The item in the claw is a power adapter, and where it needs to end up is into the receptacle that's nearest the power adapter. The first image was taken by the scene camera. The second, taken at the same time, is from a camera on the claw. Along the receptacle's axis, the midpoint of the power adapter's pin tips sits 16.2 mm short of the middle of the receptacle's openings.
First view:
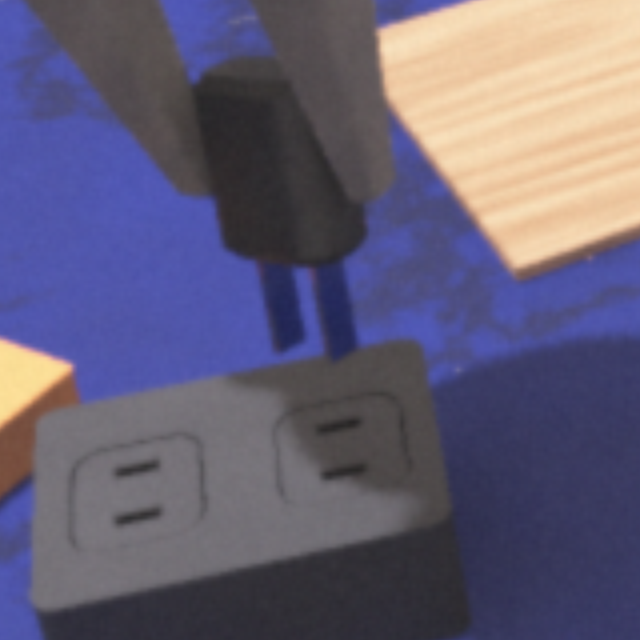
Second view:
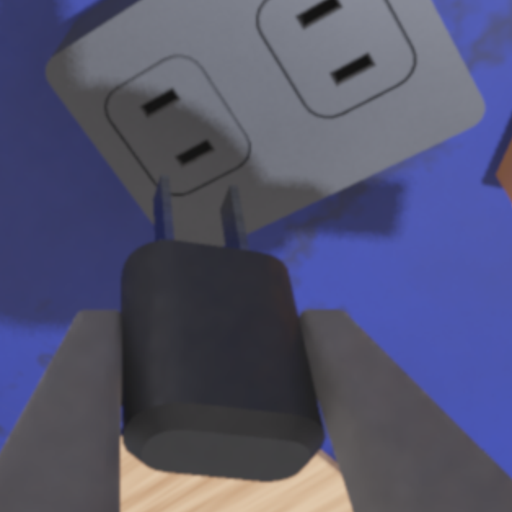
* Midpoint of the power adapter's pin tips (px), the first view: [316, 352]
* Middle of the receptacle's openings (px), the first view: [341, 447]
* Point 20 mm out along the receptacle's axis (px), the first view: [322, 355]
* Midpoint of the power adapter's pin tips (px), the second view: [194, 191]
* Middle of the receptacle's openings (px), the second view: [177, 128]
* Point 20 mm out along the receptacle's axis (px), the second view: [168, 176]
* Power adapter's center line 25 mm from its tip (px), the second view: [207, 299]
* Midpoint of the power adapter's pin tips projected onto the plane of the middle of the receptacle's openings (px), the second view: [200, 151]
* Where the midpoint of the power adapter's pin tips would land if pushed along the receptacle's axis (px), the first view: [331, 426]
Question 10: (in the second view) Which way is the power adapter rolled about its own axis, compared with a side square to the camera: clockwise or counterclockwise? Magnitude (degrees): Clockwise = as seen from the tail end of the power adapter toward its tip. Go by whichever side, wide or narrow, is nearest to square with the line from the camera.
20 degrees clockwise
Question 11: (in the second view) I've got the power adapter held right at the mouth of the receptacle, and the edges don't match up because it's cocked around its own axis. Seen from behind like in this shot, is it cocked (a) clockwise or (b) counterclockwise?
b
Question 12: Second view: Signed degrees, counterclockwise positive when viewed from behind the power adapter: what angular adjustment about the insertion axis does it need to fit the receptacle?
-43
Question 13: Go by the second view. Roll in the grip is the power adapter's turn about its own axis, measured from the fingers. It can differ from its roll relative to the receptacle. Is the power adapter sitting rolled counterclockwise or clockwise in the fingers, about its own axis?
Clockwise
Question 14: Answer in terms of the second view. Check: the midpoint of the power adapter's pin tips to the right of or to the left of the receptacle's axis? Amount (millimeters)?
5.1 mm right
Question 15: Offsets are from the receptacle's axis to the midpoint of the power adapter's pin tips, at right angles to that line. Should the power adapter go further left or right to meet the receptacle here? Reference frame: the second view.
left
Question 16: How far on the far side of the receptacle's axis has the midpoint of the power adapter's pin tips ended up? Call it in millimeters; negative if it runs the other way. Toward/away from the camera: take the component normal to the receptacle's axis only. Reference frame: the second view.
4.2
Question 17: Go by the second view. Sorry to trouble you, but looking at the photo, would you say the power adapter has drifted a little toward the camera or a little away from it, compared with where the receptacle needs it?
away
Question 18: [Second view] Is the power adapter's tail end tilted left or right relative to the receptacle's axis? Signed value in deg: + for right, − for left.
10
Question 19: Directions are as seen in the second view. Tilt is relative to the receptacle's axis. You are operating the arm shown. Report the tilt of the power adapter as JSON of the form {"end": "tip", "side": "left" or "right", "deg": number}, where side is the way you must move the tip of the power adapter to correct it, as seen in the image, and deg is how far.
{"end": "tip", "side": "right", "deg": 10}
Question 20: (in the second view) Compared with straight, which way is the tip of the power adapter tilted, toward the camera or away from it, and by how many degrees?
Toward the camera, 12°
